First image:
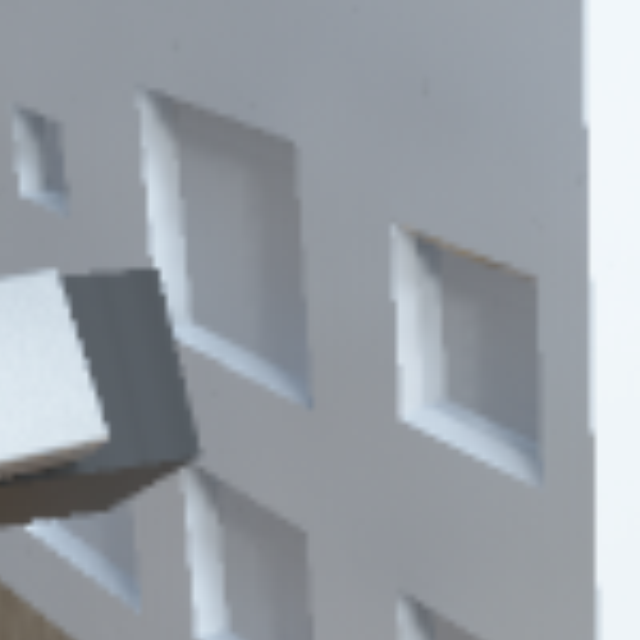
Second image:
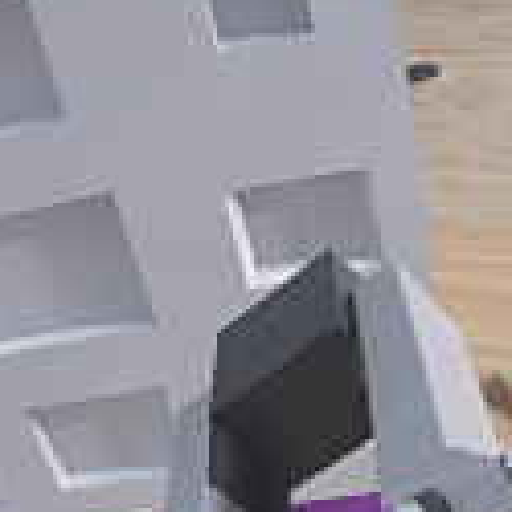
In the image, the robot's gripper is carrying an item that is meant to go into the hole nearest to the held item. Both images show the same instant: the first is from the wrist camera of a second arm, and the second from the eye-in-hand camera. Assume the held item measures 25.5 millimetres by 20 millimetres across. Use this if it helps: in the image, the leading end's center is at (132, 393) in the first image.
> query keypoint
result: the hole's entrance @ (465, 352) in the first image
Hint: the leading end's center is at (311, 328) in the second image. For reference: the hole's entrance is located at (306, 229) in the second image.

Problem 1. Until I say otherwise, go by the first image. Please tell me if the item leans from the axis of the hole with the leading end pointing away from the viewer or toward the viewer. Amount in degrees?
2° away
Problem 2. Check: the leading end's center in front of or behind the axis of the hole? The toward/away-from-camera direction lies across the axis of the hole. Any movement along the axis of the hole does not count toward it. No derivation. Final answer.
in front
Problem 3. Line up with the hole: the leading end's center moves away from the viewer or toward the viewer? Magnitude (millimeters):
1.7 mm away
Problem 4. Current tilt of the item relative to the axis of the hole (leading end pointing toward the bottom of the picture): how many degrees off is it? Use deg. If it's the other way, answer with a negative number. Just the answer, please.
+5
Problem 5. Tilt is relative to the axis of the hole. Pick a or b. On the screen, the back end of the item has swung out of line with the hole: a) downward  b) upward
b
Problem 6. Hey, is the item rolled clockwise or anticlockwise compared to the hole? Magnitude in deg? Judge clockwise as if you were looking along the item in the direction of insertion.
30° anticlockwise
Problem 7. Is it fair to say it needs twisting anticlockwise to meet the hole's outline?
No
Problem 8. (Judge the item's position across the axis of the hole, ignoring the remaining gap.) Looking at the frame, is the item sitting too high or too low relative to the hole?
Too high
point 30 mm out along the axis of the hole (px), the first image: (233, 407)
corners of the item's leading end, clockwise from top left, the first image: (68, 335), (158, 266), (202, 456), (108, 510)
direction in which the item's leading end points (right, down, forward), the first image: [0.81, -0.13, 0.57]
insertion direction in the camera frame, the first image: [0.82, -0.22, 0.53]
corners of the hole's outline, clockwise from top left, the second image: (234, 198), (361, 177), (374, 260), (255, 279)
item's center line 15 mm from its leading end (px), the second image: (313, 376)
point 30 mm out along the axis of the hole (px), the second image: (311, 309)
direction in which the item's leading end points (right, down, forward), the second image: [0.00, -0.64, 0.77]
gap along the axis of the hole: 41.7 mm
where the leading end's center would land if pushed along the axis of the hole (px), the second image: (303, 212)
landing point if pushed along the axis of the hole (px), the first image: (464, 317)
